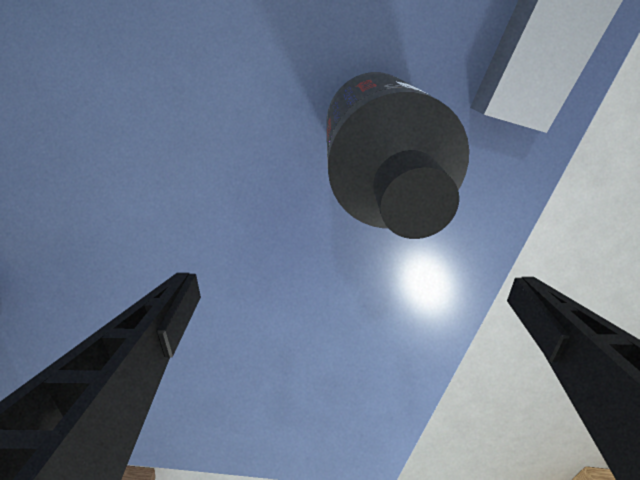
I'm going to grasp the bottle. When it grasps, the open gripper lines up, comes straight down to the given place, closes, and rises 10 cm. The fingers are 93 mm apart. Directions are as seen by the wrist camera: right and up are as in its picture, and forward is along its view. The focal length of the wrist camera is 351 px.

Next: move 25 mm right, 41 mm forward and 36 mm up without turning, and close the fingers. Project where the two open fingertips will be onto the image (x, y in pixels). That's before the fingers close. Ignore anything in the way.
(293, 185) and (516, 187)

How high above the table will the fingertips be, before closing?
121 mm

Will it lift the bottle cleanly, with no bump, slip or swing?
Yes

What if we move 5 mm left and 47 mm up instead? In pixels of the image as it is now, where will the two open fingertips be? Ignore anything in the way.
(181, 126) and (492, 129)
